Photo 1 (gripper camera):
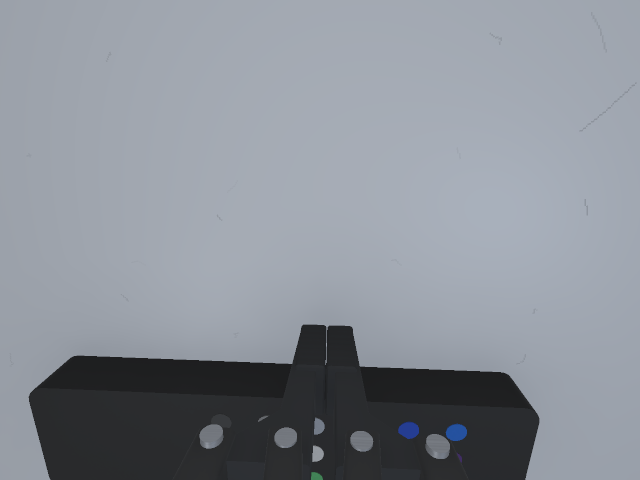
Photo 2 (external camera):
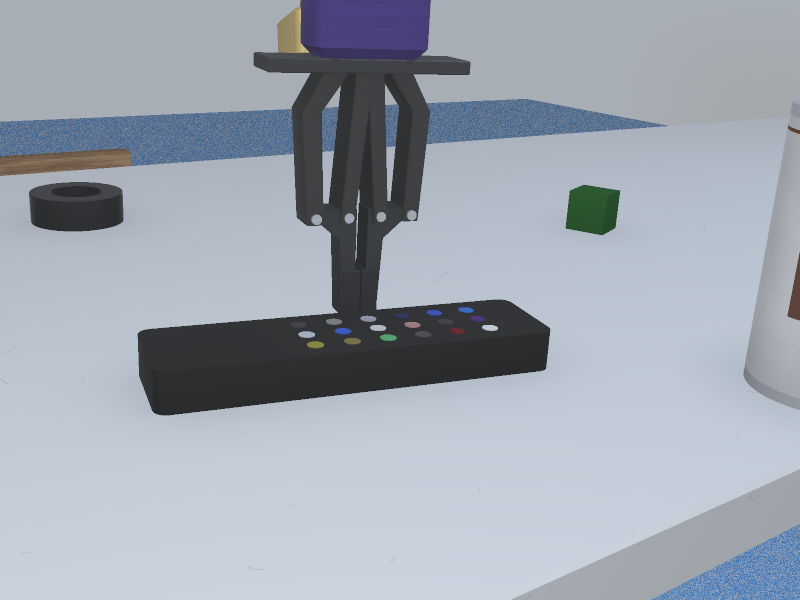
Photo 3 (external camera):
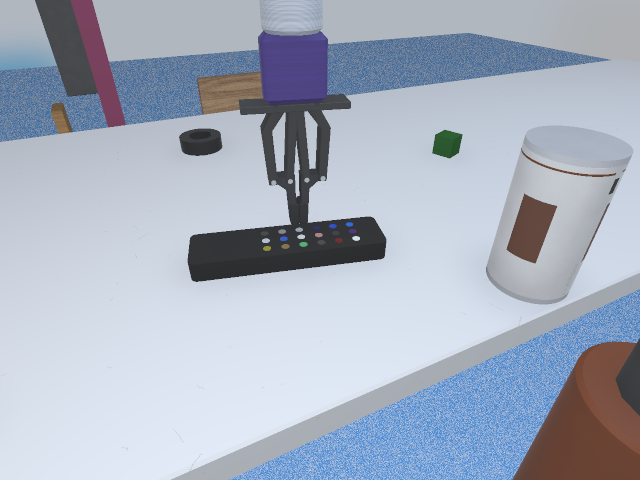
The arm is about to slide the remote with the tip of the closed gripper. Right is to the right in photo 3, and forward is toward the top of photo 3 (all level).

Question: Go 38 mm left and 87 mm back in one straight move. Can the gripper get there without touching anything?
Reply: No
